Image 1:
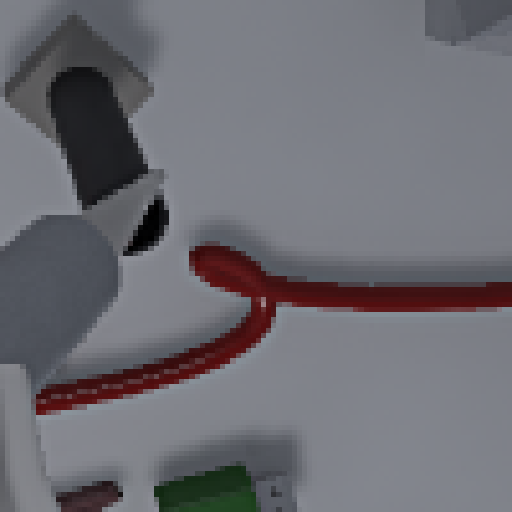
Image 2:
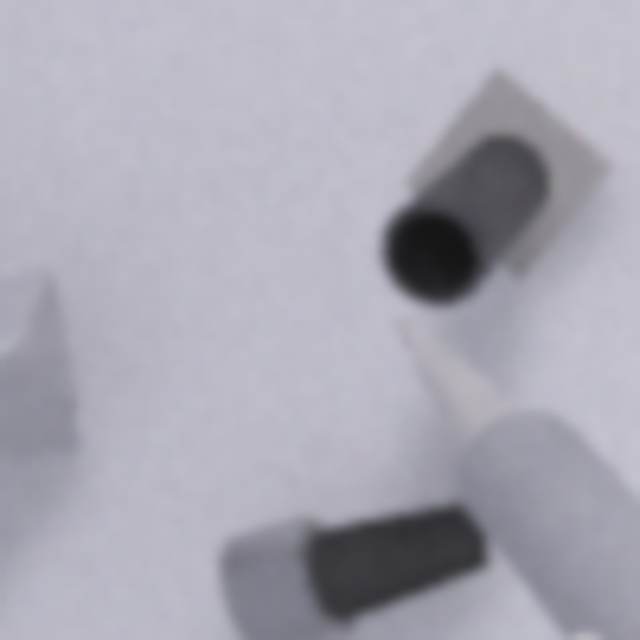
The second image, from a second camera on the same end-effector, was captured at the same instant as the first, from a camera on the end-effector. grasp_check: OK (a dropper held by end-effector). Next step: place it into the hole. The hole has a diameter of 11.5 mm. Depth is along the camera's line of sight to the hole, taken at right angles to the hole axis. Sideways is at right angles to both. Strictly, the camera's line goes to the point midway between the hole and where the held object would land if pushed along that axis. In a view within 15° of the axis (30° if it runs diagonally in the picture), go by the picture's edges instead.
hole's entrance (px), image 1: (128, 220)
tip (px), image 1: (159, 175)
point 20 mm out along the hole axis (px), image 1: (152, 281)
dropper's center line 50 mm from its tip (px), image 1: (59, 275)
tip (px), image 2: (403, 322)
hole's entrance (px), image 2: (433, 254)
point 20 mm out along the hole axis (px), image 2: (399, 290)
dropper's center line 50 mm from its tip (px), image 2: (532, 480)
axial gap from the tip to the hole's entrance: 0.7 mm
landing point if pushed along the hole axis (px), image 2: (404, 321)
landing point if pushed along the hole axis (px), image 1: (158, 173)

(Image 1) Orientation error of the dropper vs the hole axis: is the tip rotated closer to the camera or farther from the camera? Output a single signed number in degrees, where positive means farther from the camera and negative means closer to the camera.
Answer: 19.5

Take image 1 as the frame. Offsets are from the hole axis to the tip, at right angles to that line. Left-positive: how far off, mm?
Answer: -7.8 mm

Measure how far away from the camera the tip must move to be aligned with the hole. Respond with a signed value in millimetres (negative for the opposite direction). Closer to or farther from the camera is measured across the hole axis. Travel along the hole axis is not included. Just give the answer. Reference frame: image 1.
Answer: 6.1

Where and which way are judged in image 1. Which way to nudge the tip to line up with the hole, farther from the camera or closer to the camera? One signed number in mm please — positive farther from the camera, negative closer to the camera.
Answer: 6.1
